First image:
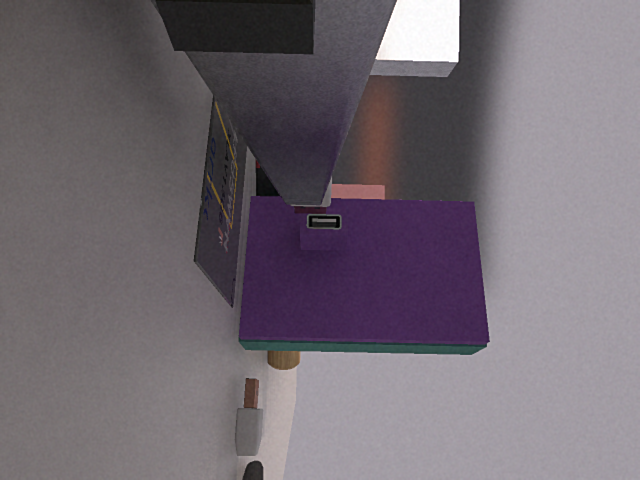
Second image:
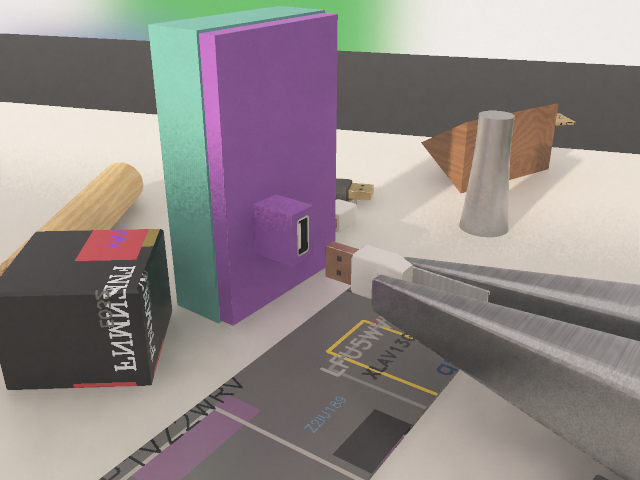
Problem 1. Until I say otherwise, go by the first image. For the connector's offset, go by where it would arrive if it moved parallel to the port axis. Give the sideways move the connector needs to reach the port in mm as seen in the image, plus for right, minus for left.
+5.4 mm
